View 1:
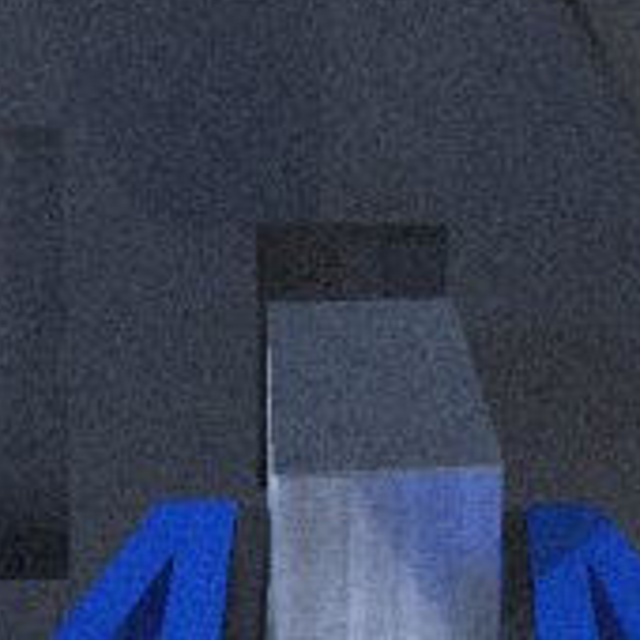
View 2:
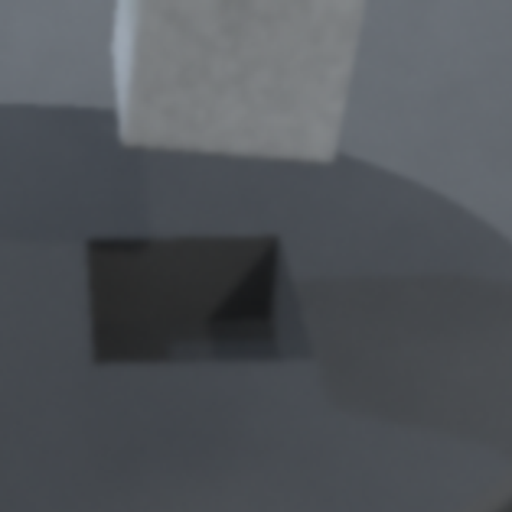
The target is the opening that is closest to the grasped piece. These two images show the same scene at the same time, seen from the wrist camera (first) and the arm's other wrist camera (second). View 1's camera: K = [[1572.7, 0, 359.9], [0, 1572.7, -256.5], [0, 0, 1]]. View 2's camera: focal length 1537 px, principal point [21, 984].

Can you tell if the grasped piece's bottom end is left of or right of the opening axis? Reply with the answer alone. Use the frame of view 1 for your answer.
Right
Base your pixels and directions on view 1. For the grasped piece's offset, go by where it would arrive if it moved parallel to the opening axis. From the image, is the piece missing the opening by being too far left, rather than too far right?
No
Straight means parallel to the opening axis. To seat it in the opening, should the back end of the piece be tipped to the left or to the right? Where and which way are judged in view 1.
left
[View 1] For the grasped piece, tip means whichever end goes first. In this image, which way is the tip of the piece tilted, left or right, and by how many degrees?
Left, 5 degrees
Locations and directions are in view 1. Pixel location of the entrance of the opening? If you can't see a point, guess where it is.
[351, 358]
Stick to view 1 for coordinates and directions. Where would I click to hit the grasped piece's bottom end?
[359, 436]
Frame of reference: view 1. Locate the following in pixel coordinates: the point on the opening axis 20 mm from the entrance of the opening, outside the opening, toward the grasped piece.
[344, 517]
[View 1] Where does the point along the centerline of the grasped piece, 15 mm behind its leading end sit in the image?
[379, 575]
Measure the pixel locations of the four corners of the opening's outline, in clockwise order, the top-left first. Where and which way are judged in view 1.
[256, 223], [447, 224], [446, 491], [258, 490]
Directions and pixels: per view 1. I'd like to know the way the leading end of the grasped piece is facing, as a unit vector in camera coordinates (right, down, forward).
[-0.08, -0.09, 0.99]
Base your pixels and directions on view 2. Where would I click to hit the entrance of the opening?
[192, 295]
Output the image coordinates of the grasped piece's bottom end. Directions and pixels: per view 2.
[214, 105]
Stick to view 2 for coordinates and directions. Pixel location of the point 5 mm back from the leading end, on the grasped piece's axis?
[228, 14]
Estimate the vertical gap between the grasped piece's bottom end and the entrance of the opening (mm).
11 mm
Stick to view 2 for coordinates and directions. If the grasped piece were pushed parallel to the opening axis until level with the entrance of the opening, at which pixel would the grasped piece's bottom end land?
[202, 292]
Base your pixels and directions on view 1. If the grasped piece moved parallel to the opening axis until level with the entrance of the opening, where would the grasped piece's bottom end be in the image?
[361, 352]
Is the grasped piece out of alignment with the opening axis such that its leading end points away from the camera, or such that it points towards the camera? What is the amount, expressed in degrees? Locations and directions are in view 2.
Towards, 1 degree
